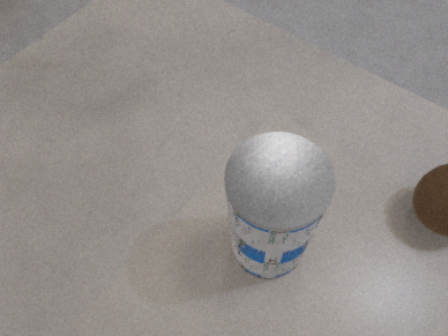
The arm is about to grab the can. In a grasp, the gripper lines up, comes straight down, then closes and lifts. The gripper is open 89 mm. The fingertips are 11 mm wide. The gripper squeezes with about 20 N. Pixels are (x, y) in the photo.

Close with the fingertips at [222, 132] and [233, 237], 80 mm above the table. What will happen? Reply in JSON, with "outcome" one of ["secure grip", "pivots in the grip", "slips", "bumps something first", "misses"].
{"outcome": "bumps something first"}
